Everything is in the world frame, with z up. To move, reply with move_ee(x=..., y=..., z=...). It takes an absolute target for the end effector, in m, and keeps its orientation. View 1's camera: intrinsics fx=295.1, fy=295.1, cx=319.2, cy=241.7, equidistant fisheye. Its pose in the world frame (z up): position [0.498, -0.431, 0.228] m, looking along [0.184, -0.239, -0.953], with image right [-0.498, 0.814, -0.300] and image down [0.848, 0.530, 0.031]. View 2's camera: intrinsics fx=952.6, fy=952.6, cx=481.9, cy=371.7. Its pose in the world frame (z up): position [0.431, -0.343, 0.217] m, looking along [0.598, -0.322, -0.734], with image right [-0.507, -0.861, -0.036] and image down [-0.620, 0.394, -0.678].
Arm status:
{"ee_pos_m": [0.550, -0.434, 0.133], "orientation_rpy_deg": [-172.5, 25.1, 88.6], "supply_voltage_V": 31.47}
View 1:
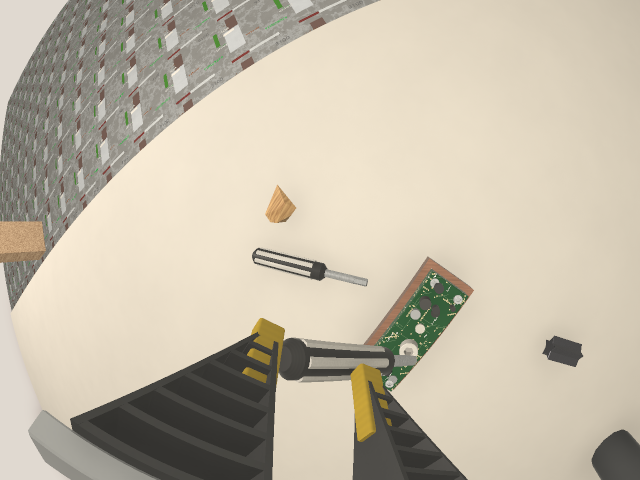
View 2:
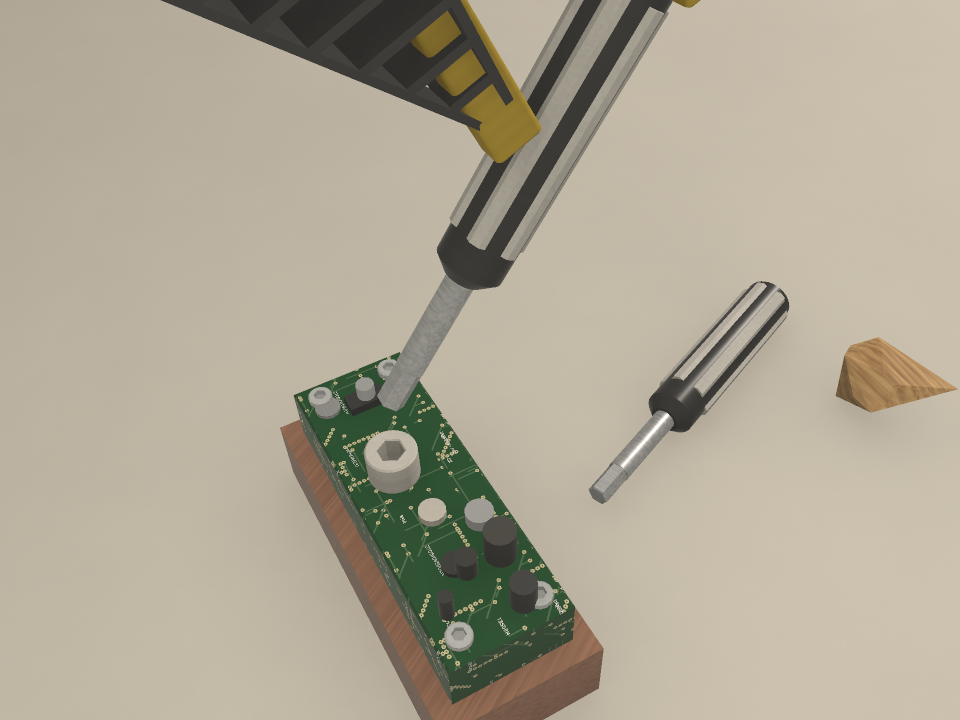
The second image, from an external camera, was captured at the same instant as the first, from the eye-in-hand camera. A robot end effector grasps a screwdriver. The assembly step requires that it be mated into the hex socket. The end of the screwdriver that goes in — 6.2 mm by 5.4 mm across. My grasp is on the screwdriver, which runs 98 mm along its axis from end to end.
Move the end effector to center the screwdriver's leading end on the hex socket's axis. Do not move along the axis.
move_ee(x=0.555, y=-0.434, z=0.133)
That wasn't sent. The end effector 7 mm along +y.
move_ee(x=0.550, y=-0.427, z=0.133)
